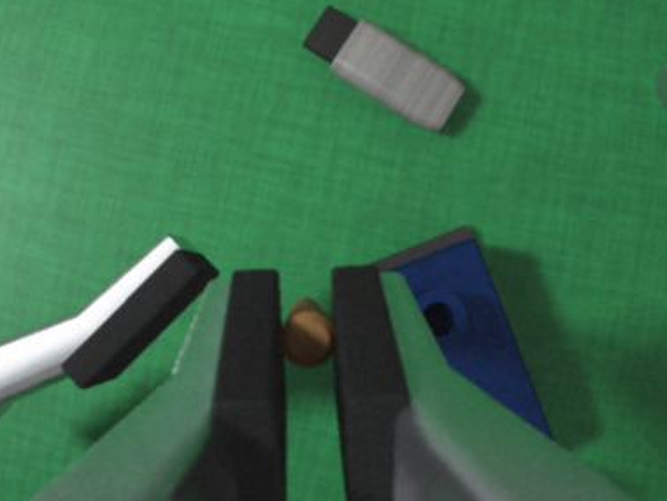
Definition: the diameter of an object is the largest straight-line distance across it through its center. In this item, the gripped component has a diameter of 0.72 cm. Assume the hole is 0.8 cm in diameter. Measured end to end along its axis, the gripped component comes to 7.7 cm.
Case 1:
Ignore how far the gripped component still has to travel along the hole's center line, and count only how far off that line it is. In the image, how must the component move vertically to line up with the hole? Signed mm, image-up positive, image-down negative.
-1.6 mm

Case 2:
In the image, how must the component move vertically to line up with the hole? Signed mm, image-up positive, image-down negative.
-1.6 mm

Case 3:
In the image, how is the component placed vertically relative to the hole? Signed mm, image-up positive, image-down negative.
+1.6 mm

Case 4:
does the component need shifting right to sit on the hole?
yes

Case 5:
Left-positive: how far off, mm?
29.8 mm
